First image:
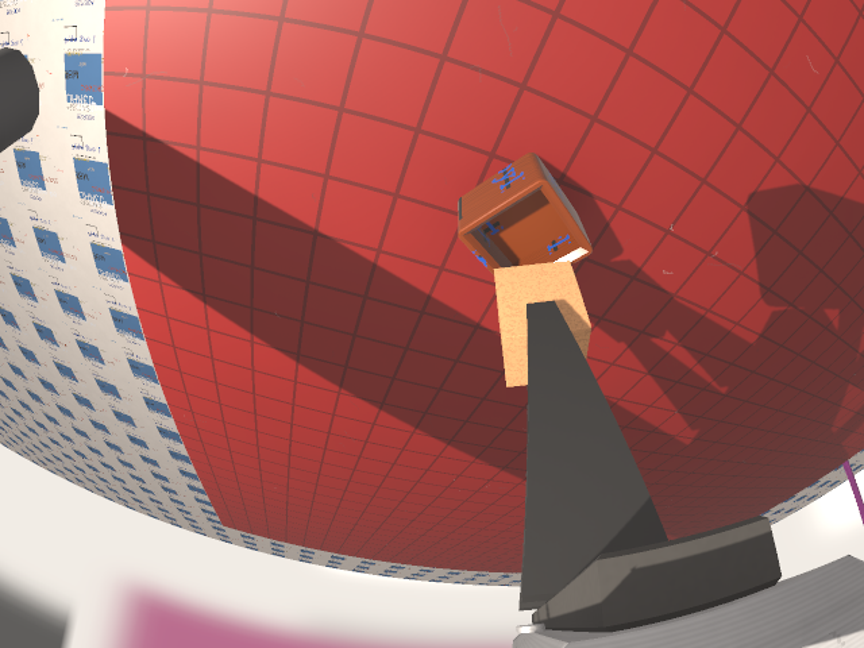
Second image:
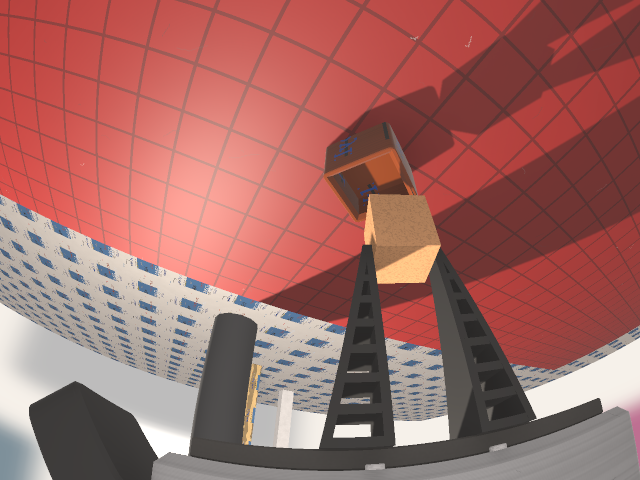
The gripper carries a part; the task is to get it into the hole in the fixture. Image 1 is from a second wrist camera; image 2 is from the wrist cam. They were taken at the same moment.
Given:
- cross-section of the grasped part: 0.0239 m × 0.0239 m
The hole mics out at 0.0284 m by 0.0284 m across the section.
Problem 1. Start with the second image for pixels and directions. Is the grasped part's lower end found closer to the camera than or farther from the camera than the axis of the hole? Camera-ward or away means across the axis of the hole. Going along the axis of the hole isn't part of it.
Farther
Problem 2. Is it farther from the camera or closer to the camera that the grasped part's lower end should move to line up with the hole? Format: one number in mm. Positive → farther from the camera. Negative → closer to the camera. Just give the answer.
-2.6
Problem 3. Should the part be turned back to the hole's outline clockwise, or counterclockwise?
counterclockwise
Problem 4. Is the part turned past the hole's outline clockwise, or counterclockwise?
clockwise
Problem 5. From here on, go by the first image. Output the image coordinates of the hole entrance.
(528, 243)
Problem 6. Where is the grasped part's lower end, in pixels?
(532, 292)
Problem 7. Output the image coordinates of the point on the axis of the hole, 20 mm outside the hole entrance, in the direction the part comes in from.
(536, 279)
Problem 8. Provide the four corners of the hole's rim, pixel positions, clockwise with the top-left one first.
(470, 236), (541, 192), (581, 250), (515, 286)
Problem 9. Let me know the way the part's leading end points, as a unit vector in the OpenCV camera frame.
[0.02, -0.74, 0.67]
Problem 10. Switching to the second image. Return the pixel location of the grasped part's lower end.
(393, 215)
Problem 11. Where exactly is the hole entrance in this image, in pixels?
(373, 188)
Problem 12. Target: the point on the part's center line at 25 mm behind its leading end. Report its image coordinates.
(402, 260)
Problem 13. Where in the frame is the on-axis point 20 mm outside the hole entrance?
(375, 218)
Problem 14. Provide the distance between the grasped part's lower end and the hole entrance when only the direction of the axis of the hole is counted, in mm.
16.5 mm
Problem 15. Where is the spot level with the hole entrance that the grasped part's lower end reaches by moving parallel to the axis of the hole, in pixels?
(389, 191)
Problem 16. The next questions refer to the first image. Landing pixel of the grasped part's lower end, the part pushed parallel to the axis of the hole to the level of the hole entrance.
(526, 261)
